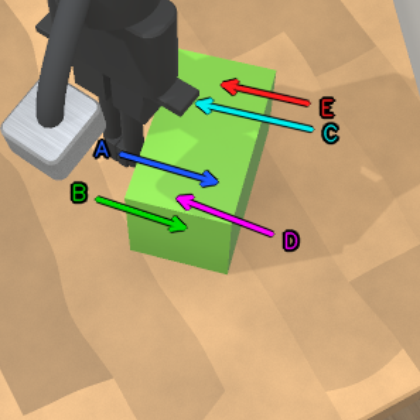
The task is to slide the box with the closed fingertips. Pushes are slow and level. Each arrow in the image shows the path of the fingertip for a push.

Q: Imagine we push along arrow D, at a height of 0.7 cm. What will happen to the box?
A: It slides, and turns clockwise by about 40° (seen from above).
